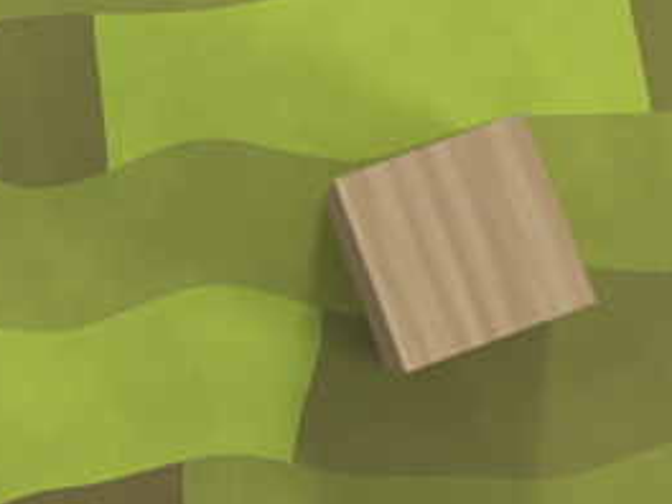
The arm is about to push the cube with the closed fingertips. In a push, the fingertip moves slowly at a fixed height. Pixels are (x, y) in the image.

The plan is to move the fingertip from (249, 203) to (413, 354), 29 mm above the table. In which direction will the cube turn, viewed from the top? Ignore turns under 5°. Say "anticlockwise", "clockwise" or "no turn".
anticlockwise
